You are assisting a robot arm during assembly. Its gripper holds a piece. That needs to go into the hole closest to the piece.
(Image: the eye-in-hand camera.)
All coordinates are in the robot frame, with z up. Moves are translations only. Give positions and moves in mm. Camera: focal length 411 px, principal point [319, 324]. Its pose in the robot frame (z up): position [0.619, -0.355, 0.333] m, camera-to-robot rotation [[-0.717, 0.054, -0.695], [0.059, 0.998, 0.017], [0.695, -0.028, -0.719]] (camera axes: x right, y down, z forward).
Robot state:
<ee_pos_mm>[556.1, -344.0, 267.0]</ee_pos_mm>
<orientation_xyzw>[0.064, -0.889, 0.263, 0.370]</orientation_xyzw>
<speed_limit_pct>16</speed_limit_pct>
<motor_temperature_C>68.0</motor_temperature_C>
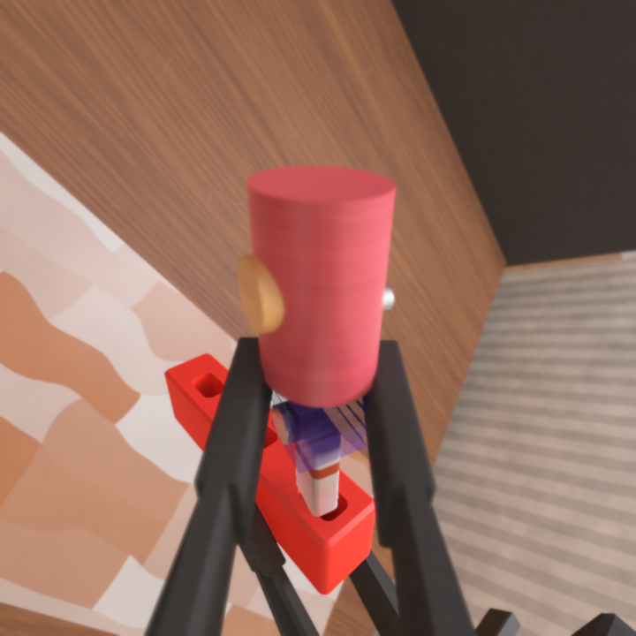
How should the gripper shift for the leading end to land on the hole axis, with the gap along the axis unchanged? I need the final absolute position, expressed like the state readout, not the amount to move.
[553.8, -344.9, 266.9]
